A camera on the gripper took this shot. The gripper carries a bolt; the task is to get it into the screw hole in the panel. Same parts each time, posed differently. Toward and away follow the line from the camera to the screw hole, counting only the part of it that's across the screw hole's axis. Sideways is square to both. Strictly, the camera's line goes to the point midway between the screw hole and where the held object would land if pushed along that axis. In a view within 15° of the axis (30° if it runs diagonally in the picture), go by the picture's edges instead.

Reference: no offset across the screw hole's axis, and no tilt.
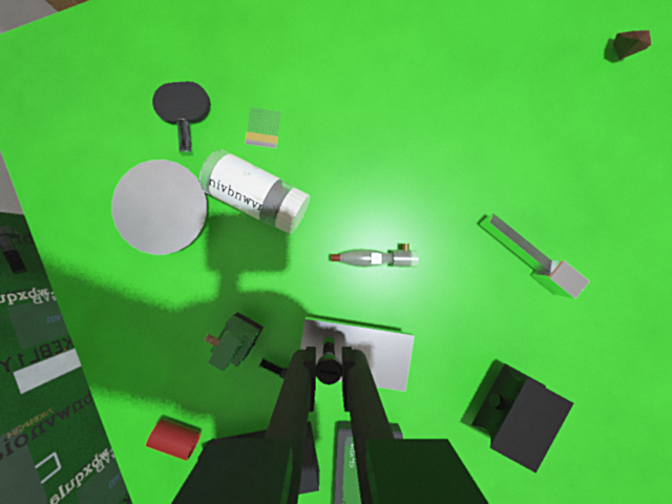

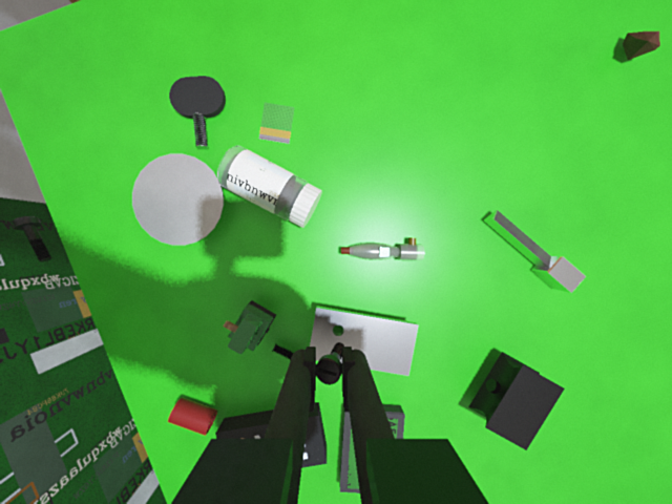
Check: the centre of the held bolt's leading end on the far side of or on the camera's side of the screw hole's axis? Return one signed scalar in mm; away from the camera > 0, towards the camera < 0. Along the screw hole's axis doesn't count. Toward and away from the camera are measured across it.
4.4

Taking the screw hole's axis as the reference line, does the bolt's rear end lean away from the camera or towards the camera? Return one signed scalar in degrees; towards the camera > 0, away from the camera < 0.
4

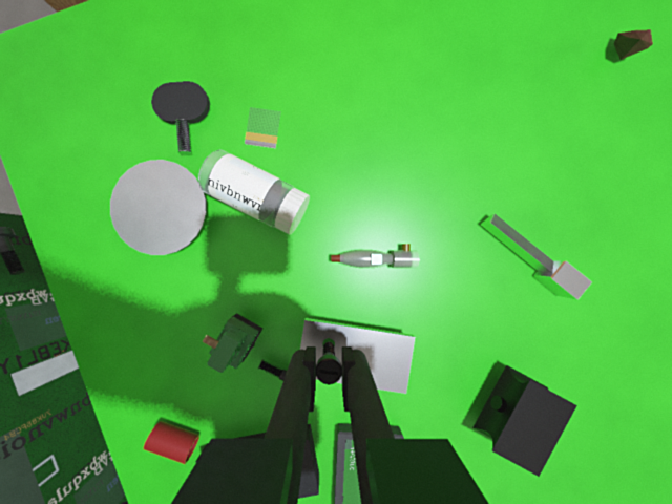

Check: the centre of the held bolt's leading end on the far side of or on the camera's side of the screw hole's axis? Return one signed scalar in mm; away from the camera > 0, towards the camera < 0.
-0.2

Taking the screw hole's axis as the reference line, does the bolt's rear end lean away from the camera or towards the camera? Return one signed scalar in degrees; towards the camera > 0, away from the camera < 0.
0

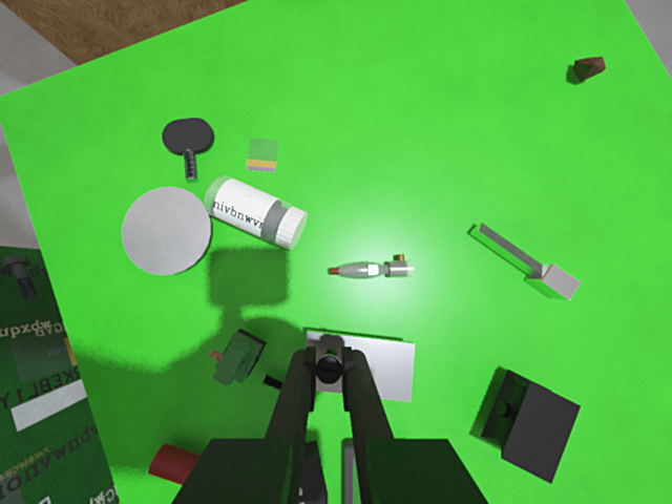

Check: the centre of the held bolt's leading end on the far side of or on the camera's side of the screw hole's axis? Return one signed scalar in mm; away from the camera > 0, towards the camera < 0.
-2.4

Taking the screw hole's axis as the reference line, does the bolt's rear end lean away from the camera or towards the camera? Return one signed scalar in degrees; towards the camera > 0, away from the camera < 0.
6

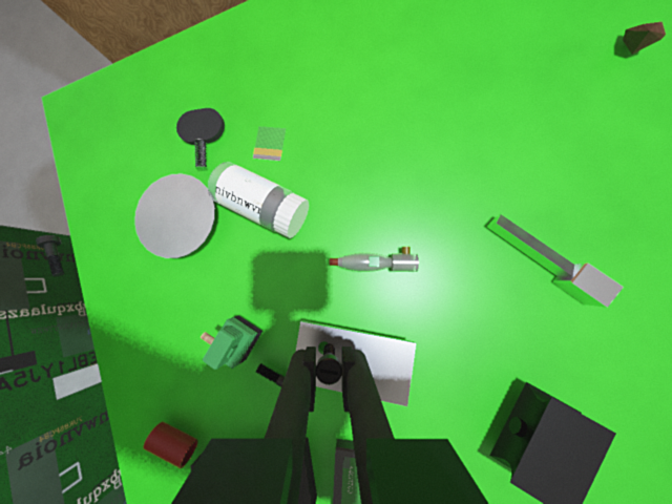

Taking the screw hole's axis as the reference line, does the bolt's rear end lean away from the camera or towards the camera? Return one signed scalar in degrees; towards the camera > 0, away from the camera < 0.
-1

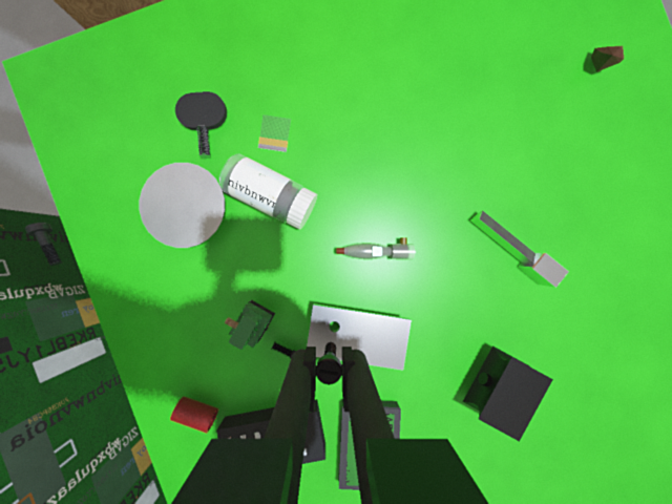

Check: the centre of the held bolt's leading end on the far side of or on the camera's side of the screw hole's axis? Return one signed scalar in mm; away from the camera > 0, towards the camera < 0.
5.4

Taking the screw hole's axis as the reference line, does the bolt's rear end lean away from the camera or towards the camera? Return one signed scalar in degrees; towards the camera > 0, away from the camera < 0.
0

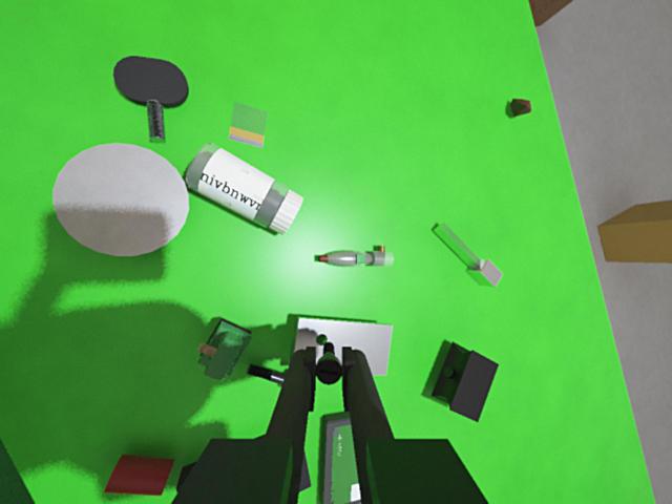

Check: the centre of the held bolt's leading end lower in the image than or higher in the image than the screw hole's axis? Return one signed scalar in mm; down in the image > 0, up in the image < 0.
-0.4

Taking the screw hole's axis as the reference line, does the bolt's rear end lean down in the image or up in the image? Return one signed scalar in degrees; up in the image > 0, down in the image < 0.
-1

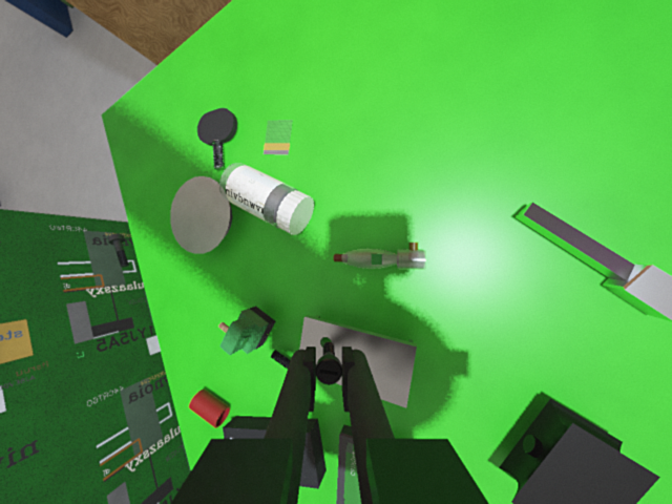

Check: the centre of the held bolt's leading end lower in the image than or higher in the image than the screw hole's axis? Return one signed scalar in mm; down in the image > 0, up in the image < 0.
0.1

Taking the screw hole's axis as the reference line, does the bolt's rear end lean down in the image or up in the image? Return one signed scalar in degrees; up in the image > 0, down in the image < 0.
0
